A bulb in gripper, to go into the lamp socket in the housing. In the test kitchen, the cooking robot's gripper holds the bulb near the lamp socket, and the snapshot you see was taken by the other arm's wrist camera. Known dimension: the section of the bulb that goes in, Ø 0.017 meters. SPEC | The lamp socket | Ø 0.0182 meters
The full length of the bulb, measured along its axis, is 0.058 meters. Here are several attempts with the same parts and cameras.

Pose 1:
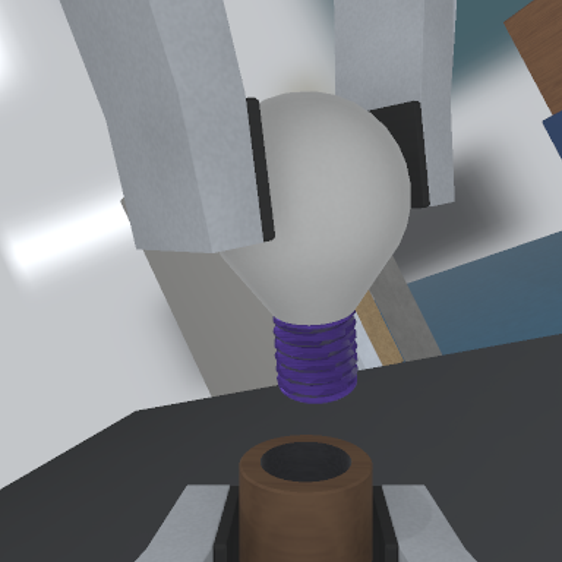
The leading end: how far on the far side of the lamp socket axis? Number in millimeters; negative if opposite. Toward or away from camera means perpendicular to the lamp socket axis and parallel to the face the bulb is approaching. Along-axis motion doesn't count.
4.1

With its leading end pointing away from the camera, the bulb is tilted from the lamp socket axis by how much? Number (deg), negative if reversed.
15

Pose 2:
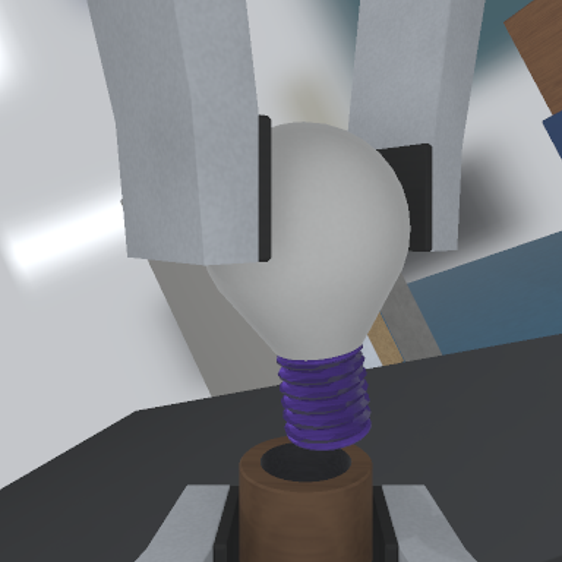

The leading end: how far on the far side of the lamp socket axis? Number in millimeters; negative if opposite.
-3.6

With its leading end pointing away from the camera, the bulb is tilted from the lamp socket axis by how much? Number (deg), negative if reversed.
6

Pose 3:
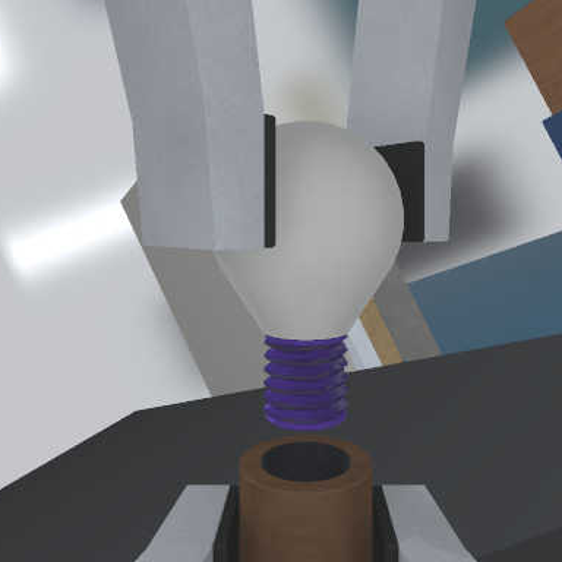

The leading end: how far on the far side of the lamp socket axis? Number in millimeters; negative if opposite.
0.0

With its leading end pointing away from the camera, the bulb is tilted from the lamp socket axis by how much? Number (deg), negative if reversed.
0

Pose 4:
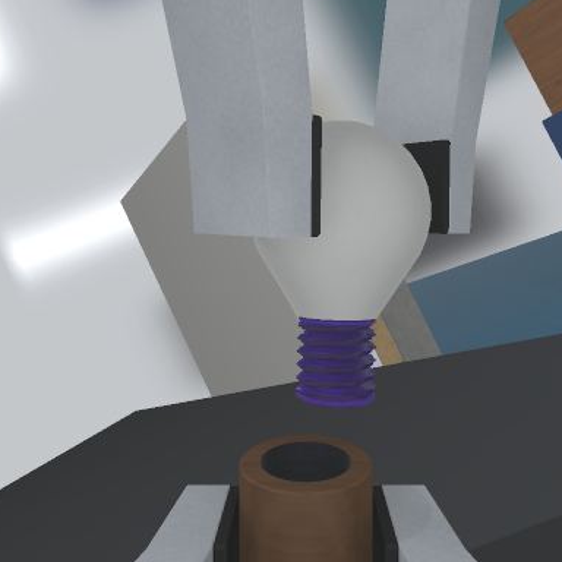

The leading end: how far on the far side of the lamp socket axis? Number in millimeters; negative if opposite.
5.9

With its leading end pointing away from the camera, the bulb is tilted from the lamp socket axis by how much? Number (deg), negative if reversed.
-4

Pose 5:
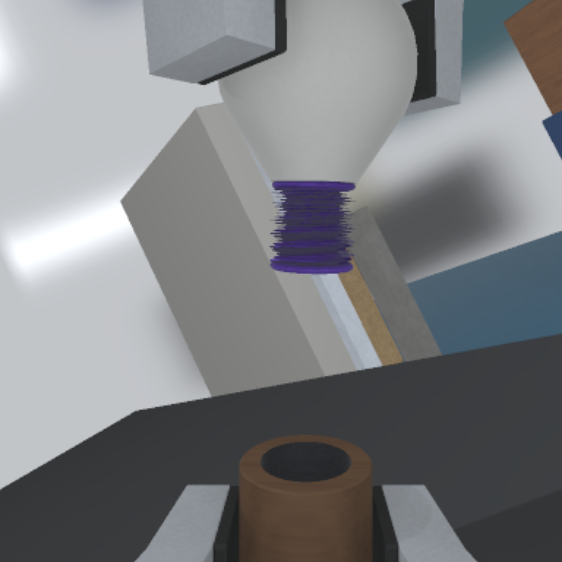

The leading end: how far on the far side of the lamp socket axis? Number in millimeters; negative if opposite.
-1.2

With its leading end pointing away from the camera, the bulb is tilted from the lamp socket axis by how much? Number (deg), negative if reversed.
2

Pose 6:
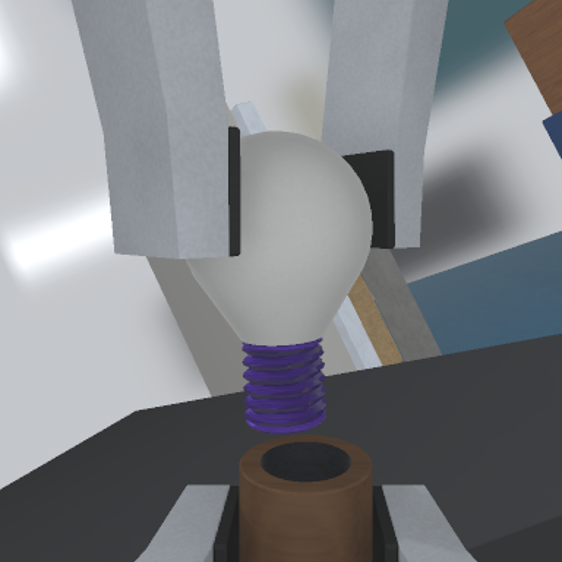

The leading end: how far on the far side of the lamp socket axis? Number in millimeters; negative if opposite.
2.8

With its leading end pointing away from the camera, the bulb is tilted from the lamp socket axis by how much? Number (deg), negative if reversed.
0

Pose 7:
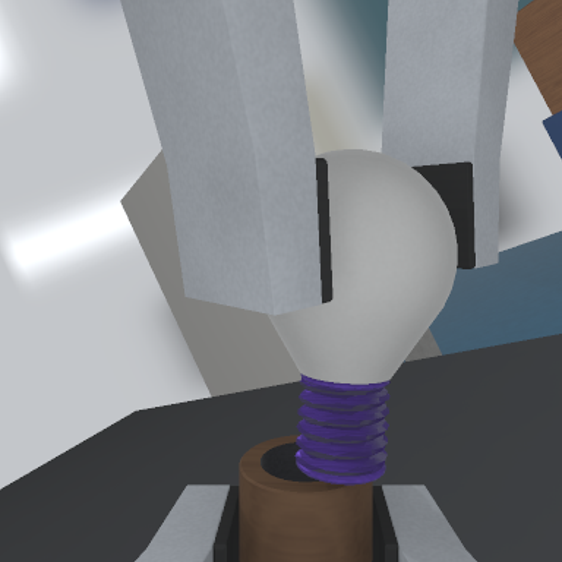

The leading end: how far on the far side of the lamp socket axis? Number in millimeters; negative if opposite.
-8.3

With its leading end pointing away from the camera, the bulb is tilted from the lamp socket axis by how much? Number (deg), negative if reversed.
-3

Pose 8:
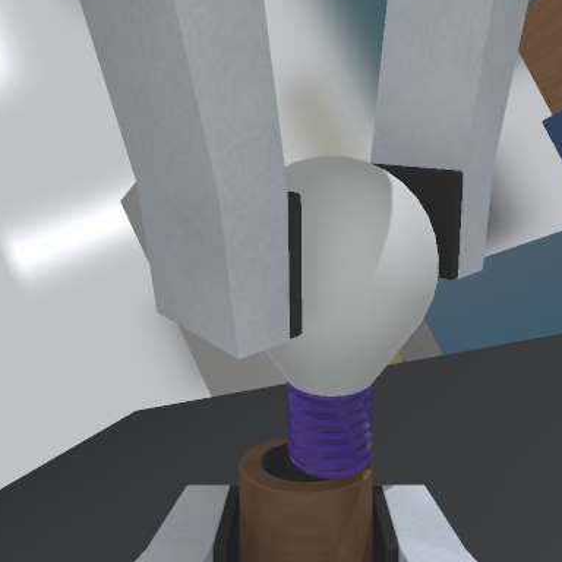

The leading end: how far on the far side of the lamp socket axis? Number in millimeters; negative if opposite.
-0.4

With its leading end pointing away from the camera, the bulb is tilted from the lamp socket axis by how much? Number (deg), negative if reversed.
12
